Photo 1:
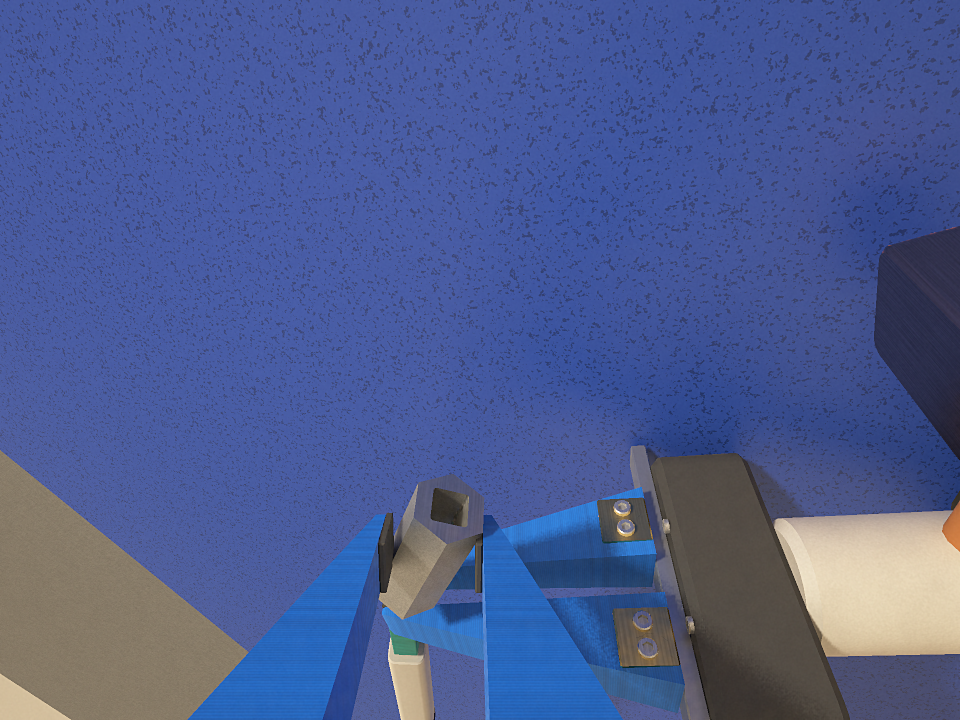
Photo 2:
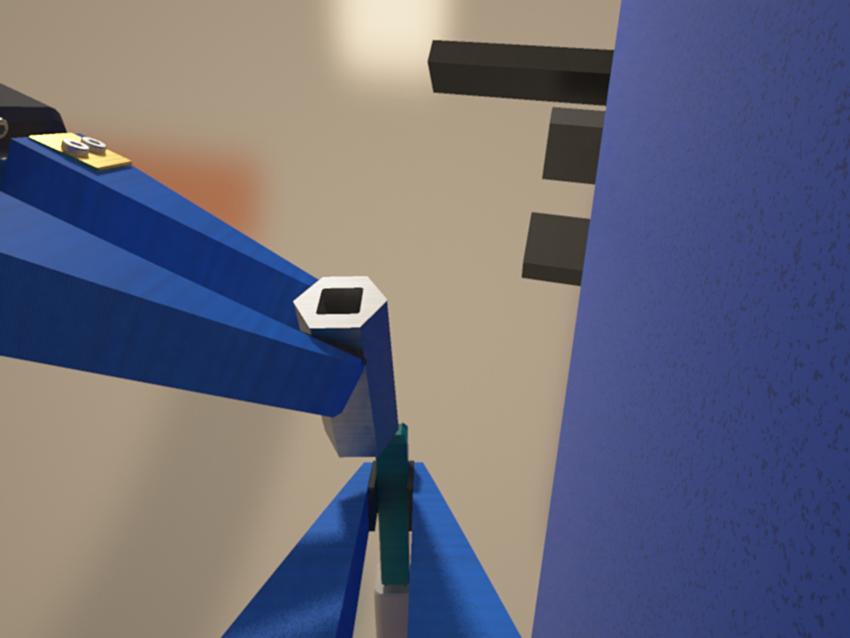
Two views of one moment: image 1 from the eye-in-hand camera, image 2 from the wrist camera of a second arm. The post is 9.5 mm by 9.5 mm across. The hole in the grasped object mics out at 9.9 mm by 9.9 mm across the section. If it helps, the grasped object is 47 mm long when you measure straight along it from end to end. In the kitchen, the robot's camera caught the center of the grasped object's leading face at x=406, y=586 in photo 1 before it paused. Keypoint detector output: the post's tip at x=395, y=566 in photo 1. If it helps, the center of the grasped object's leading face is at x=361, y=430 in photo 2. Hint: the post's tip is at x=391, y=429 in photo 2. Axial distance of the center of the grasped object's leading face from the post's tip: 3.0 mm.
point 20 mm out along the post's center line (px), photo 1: x=390, y=532
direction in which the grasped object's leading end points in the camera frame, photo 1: [-0.32, 0.69, 0.65]
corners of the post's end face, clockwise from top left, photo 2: x=379, y=421, x=405, y=421, x=404, y=436, x=377, y=436
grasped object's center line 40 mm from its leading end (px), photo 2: x=344, y=324
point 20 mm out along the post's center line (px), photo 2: x=389, y=369
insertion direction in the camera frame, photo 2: [0.00, 0.93, 0.38]
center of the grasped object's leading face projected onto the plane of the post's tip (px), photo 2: x=362, y=439
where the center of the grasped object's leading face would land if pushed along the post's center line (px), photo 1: x=407, y=590
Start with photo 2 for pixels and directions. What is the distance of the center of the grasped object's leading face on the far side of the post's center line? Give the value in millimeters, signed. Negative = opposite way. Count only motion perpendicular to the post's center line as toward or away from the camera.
-4.0
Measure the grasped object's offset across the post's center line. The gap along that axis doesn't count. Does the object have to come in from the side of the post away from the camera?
No
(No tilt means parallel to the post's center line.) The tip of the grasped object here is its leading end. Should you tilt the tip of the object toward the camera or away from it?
toward
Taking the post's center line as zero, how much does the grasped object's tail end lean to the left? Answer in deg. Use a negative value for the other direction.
+3.3
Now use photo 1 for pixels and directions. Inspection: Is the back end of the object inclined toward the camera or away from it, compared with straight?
The back end is inclined 6.3° toward the camera.
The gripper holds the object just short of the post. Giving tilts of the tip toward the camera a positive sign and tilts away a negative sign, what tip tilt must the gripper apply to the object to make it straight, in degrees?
+6.3°
